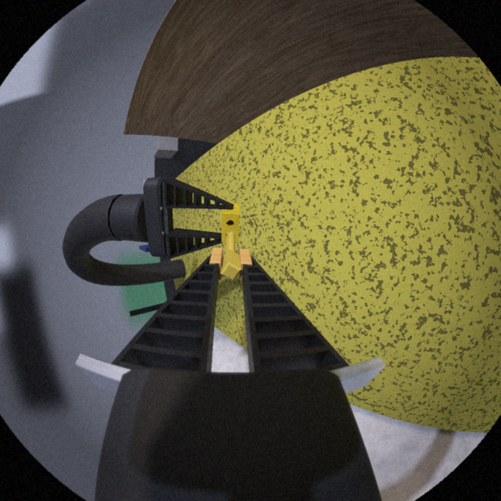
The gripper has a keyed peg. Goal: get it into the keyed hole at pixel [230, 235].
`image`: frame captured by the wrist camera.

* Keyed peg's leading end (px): [231, 235]
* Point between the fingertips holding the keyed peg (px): [231, 256]
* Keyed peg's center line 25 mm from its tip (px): [231, 243]
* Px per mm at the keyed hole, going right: 0.9
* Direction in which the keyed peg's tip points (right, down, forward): [-0.09, -0.37, 0.92]

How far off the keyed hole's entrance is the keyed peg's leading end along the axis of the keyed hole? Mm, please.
Hard to tell from this far: roughly 2 to 25 mm. A closer look would help.
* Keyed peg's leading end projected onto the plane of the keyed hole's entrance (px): [231, 229]
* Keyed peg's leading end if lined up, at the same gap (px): [229, 241]

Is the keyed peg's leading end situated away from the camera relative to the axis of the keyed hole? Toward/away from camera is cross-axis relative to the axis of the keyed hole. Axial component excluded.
No

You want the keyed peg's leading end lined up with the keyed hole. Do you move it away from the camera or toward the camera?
Away

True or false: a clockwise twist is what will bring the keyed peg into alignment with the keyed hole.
False

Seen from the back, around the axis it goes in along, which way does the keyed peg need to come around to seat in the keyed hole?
Counterclockwise

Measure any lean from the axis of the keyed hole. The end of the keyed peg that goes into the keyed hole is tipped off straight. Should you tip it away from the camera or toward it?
toward

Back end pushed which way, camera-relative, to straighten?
Away from the camera.
